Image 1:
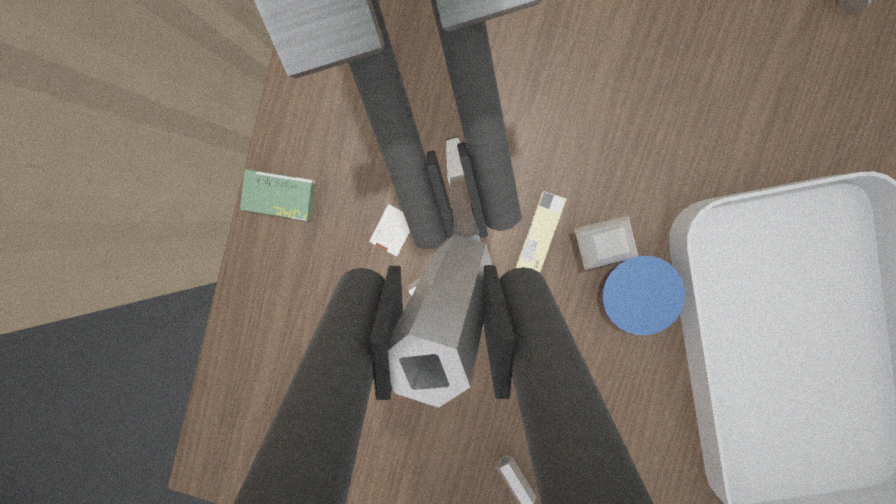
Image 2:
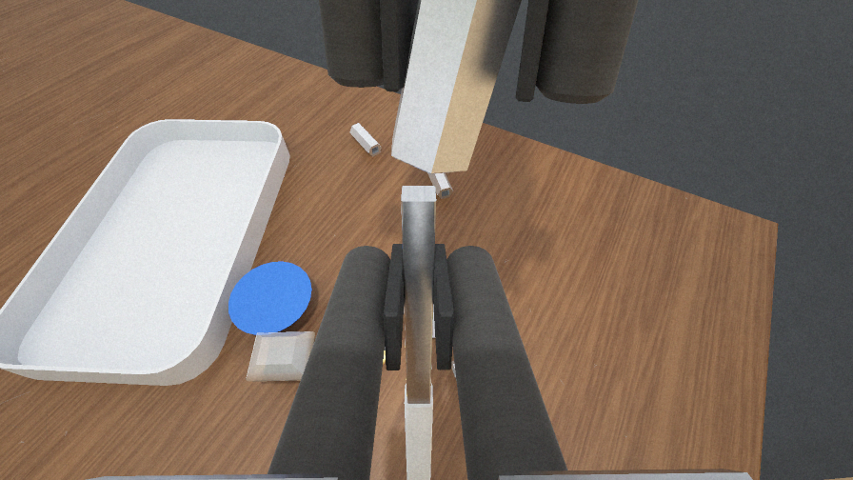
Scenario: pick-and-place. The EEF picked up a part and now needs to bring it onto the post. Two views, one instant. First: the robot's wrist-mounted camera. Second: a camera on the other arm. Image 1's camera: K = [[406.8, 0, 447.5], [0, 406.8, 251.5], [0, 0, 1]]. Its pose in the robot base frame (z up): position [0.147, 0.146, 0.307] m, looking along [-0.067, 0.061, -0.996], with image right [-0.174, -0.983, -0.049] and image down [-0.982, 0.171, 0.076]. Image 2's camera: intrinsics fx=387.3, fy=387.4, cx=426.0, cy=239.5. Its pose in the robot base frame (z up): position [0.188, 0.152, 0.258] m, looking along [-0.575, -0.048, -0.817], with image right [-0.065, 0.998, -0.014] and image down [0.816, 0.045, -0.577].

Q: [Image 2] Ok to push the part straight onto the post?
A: No. Swing the part's rear end 13° to the left, pivoting on its leading end. Roll it 2° clockwise, as seen from its rear end. Move the part 1.7 mm to the left. Then slide it straight on.
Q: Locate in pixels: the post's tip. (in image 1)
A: (469, 248)
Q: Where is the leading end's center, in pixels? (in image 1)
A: (463, 261)
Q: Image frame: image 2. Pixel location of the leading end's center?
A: (428, 155)
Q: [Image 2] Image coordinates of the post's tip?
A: (418, 193)
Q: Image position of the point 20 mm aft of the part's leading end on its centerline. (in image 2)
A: (460, 29)
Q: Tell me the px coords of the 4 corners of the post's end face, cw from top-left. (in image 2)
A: (402, 185), (435, 185), (436, 201), (400, 201)
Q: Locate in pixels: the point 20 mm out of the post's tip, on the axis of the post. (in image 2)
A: (418, 78)
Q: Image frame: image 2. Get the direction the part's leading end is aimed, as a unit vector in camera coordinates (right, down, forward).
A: [-0.23, 0.80, 0.56]
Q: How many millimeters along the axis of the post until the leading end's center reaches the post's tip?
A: 7.5 mm
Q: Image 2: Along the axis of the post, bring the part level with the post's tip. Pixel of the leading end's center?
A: (427, 194)
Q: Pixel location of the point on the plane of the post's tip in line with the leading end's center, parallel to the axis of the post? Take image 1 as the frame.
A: (462, 248)
